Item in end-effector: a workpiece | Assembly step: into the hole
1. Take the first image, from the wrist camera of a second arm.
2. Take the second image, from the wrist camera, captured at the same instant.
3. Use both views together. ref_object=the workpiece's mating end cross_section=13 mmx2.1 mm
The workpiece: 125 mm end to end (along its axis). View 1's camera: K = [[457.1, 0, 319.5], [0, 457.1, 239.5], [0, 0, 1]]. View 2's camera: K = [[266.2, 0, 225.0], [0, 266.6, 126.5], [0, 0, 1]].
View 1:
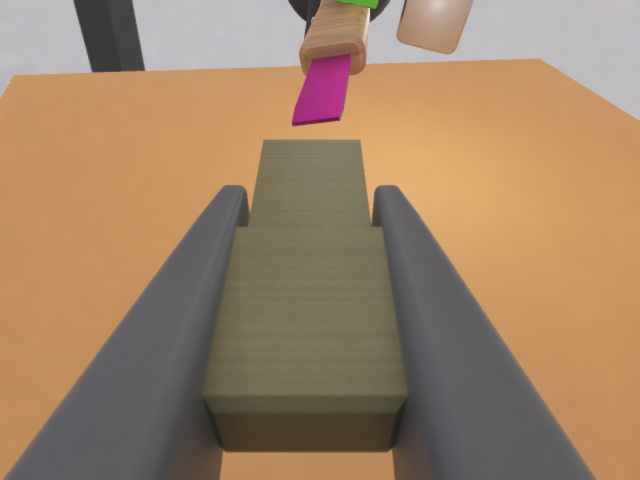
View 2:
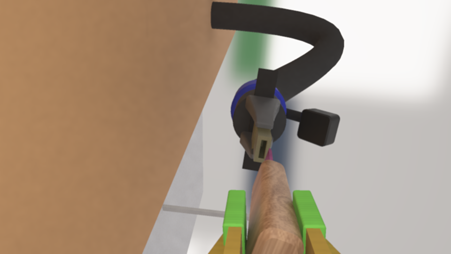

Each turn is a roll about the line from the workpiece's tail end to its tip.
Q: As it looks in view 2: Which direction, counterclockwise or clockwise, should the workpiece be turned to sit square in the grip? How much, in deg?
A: counterclockwise, 21 deg

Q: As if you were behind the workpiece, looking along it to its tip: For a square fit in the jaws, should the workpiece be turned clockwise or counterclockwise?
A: counterclockwise

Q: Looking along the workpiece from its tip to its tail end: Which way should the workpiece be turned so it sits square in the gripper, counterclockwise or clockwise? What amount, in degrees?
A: clockwise, 21 deg

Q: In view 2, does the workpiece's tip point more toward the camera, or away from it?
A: away
